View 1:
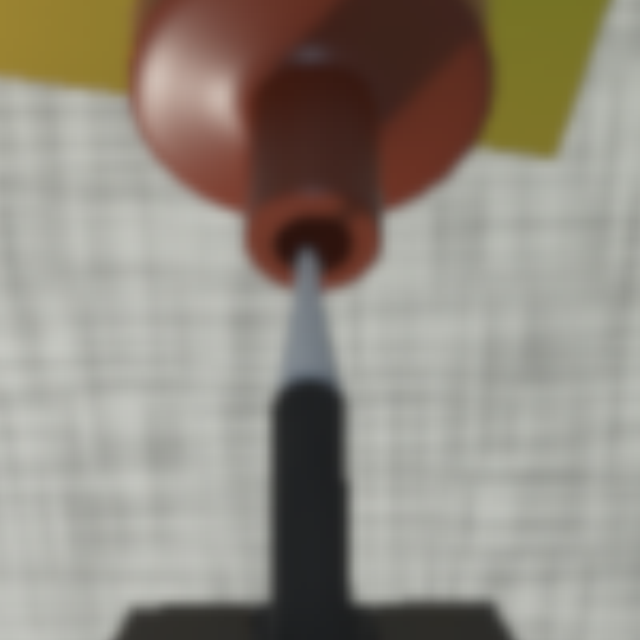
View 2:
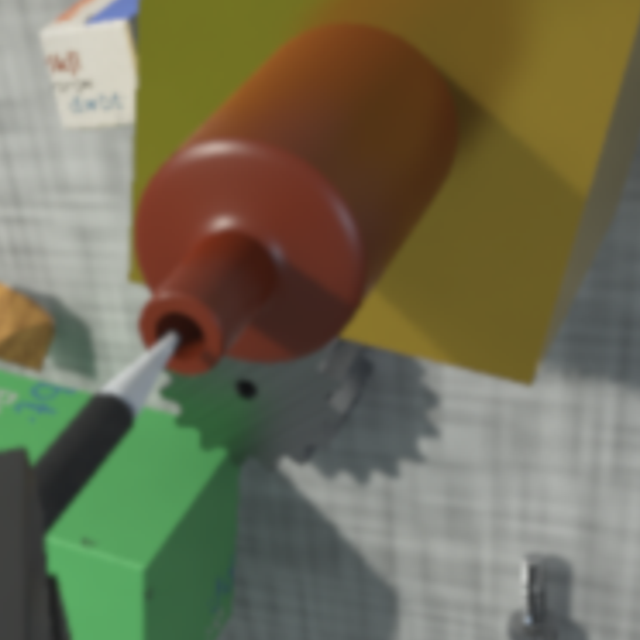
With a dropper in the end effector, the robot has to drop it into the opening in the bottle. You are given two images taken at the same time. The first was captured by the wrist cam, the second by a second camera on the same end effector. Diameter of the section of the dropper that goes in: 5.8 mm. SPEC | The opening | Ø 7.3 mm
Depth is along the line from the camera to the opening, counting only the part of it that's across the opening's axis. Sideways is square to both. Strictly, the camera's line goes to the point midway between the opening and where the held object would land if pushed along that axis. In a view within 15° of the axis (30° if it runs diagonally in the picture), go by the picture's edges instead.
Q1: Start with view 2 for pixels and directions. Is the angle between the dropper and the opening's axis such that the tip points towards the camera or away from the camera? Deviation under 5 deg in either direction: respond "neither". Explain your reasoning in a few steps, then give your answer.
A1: If it were straight, the dropper would be seen about 40° from end-on
It's seen about 40° from end-on
Its rear end leans 40 - 40 = 0°
=> neither
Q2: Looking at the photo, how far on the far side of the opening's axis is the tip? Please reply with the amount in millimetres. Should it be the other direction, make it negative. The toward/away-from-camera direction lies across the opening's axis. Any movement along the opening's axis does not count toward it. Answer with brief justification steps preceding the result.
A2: View 2: tip at (173, 338), opening at (179, 336)
View 1: tip at (306, 257), opening at (314, 244)
Let g be the gap along the axis, d the offset away from view 2's camera, and s the offset to the right in view 2
s ≈ -0.5 mm
In view 2 it looks 0.7 mm out along the axis: 0.64 g + 0.77 d = 0.7
In view 1 it looks -0.6 mm across the axis (right is positive): 0.75 d + 0.66 s = -0.6
Solving: g = 1.5 mm, d = -0.4 mm
=> -0.4
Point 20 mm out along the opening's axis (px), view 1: (316, 408)
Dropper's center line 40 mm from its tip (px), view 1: (312, 613)
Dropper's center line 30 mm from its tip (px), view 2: (64, 469)
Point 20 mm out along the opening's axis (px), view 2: (110, 419)
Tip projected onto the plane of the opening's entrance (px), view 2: (178, 332)
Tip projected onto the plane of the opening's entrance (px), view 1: (306, 245)
